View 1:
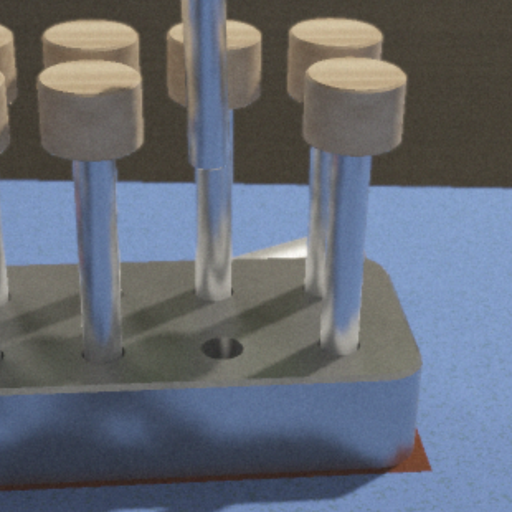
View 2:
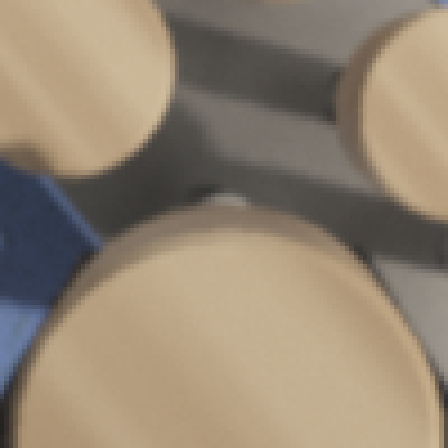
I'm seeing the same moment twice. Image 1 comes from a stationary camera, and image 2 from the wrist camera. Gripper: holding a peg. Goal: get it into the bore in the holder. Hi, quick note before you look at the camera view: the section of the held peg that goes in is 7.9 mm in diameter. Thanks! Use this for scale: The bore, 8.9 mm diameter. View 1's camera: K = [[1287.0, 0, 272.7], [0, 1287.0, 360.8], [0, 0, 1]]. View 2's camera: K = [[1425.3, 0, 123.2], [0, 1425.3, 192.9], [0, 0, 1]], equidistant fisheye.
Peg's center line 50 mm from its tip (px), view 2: [223, 325]
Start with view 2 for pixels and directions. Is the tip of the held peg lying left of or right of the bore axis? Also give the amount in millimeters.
Left, 0.5 mm
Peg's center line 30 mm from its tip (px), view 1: [203, 9]
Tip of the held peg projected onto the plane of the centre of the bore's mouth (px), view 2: [201, 197]
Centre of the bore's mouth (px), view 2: [205, 219]
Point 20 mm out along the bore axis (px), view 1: [222, 262]
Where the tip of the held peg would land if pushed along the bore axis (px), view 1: [209, 345]
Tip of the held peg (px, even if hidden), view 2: [222, 234]
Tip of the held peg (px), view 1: [209, 162]
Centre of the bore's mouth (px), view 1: [222, 348]
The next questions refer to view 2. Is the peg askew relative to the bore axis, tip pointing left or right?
Right
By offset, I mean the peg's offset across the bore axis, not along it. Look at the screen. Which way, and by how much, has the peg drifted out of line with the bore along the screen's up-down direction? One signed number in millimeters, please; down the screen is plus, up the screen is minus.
-2.9 mm
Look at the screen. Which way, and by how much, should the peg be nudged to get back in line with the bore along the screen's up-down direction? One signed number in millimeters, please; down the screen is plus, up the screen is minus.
+2.9 mm
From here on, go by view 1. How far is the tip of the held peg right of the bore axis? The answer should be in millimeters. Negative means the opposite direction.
-2.6
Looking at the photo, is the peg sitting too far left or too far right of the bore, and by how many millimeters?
Too far left, 2.6 mm
